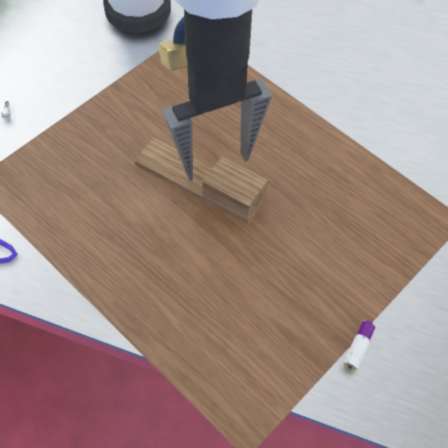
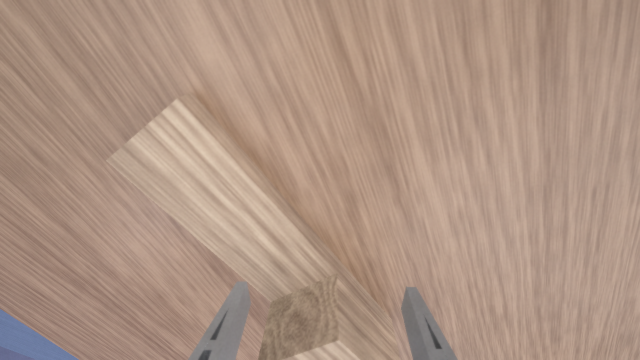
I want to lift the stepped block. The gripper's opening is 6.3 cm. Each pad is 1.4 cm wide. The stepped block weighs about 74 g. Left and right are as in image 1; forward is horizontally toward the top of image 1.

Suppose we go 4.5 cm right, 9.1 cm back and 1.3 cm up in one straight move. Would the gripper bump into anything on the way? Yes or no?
Yes
